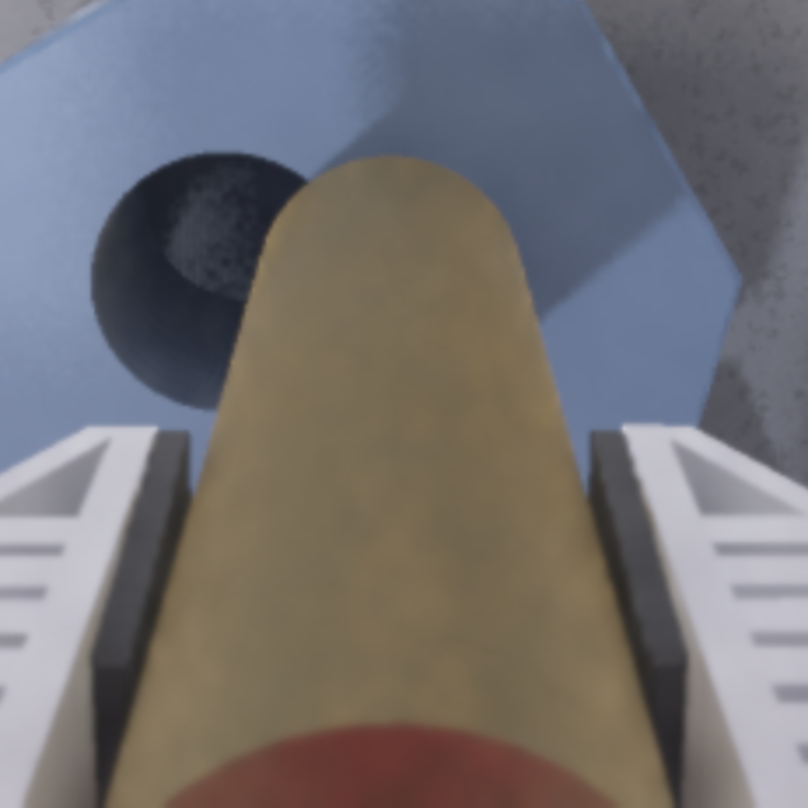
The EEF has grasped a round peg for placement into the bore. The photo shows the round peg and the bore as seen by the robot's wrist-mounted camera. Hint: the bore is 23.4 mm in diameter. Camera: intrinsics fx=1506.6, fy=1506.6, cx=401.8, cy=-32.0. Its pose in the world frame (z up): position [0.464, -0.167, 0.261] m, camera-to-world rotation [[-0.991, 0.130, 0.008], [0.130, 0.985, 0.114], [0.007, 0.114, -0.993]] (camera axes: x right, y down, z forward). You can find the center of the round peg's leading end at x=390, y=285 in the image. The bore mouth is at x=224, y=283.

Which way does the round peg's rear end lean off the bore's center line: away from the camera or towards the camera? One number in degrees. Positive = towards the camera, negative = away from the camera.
0
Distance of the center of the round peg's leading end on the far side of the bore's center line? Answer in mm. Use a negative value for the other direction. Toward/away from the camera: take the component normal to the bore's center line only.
-2.7
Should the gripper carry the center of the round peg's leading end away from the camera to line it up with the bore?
yes
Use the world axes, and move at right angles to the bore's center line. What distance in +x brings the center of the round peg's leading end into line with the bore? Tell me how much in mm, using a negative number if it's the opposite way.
14.3
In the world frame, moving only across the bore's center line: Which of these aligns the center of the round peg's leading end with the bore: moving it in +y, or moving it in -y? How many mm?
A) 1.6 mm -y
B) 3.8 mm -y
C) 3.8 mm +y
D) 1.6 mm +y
A
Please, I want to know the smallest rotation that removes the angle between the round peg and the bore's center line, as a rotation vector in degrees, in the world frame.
[0, 0, 0]
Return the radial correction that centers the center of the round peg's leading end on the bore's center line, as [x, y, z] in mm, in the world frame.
[14.3, -1.6, 0.0]
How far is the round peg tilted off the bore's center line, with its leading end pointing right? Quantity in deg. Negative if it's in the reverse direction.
0
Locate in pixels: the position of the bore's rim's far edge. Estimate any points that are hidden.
x=203, y=410
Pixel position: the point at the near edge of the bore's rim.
x=246, y=153
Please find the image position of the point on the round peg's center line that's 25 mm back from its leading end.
x=390, y=401
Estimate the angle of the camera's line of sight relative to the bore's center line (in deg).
19
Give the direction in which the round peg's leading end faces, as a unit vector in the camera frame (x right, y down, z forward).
[-0.01, -0.11, 0.99]
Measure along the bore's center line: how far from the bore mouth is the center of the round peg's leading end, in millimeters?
1.5 mm
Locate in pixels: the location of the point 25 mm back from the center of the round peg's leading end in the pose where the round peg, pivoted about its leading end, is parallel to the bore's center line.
x=390, y=401
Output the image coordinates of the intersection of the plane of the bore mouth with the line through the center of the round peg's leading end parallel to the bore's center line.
x=390, y=279
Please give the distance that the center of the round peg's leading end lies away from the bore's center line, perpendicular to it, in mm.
14.4
